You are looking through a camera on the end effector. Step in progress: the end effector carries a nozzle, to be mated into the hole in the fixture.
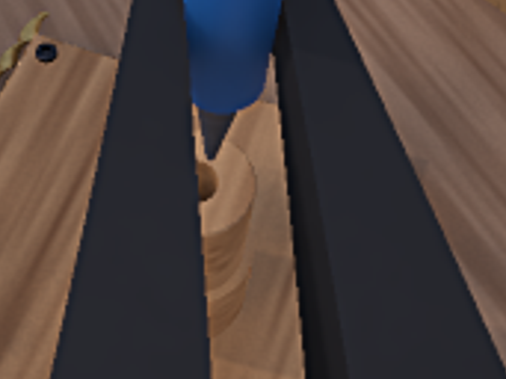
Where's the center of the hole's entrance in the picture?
(192, 181)

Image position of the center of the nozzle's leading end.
(210, 156)

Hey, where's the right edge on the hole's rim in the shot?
(218, 184)

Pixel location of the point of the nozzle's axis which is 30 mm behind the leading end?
(225, 47)

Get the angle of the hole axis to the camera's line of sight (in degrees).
32°

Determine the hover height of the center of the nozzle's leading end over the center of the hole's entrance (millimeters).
28 mm

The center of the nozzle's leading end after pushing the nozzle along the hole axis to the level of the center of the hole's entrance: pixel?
(198, 245)

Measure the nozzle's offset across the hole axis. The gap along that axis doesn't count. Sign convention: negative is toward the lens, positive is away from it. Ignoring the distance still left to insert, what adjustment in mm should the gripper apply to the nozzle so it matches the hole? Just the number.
13

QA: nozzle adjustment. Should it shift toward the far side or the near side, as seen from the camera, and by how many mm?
Far side, 13 mm

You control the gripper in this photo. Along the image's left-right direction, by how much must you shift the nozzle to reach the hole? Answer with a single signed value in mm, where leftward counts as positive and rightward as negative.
+2 mm

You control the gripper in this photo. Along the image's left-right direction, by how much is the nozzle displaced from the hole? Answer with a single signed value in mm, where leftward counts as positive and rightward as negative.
-2 mm

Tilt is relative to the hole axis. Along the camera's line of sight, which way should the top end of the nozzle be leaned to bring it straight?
Away from the camera

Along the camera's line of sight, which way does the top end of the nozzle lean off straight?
Toward the camera
